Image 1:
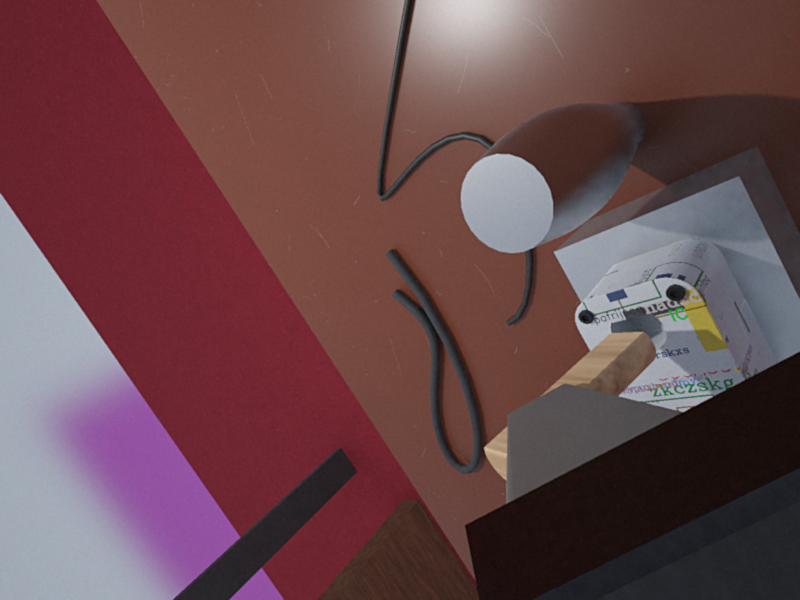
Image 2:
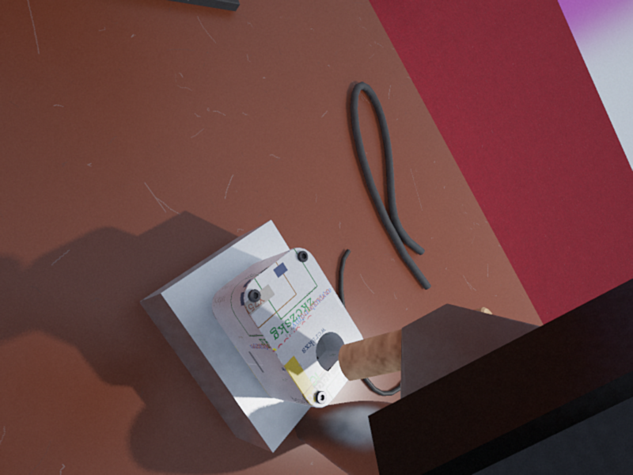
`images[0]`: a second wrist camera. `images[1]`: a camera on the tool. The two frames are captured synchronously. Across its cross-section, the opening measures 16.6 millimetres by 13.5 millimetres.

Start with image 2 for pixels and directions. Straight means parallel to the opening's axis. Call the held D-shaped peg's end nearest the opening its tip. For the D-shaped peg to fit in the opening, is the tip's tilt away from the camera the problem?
No
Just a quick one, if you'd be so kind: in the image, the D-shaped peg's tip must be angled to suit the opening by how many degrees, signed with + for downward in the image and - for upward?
-12°
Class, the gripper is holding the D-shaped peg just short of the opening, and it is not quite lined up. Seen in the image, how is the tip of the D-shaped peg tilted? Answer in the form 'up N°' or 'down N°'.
down 12°
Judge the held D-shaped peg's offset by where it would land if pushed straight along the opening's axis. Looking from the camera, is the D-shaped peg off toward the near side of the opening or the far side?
Near side
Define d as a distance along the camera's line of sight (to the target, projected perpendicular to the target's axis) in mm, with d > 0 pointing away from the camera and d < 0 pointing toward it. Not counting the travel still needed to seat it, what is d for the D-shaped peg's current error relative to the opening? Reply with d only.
-1.2
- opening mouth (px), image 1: [637, 331]
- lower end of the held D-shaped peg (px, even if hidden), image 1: [633, 343]
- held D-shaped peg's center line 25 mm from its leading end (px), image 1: [581, 392]
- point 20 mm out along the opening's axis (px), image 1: [617, 365]
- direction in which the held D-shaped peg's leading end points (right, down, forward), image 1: [0.77, -0.52, 0.38]
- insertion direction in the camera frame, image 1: [0.62, -0.46, 0.63]
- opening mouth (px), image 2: [331, 351]
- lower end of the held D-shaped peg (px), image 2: [348, 362]
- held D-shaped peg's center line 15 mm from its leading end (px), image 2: [380, 355]
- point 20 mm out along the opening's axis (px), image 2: [364, 351]
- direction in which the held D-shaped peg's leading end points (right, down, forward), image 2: [-0.75, 0.36, 0.56]
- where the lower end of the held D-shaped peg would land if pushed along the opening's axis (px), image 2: [328, 361]
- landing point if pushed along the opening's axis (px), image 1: [645, 323]
